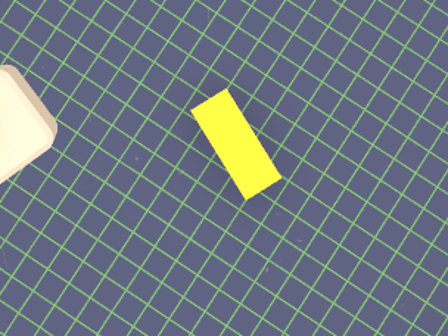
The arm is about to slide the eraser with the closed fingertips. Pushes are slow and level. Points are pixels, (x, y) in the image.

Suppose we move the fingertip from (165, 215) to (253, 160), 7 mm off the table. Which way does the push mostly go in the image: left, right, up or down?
right

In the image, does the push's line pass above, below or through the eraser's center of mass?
Below it

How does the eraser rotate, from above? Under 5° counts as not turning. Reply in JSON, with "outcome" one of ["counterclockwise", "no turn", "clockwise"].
{"outcome": "counterclockwise"}
